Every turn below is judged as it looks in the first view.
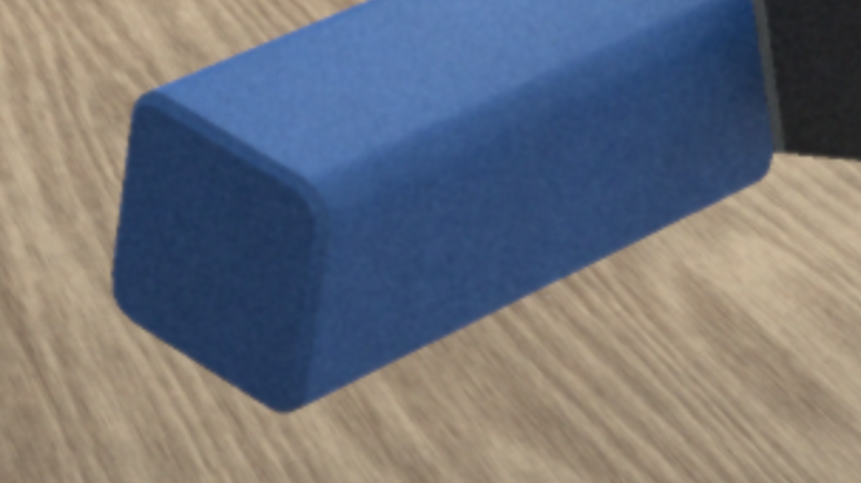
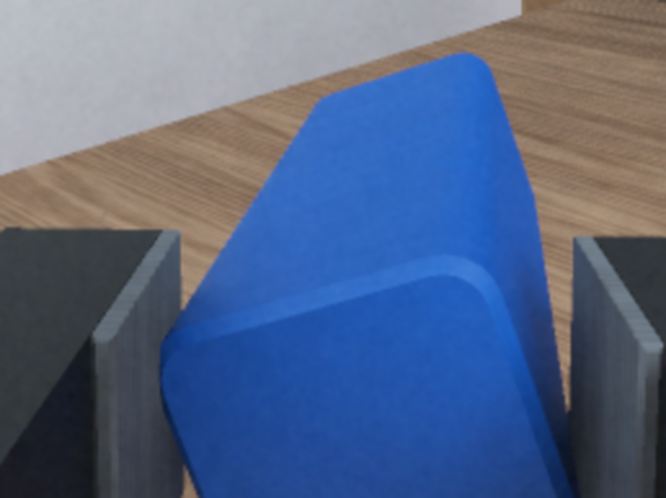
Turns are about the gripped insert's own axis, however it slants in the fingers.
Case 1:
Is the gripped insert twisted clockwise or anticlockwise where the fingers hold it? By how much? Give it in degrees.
Clockwise, 19.9°
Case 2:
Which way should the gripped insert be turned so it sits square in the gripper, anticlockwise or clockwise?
Anticlockwise
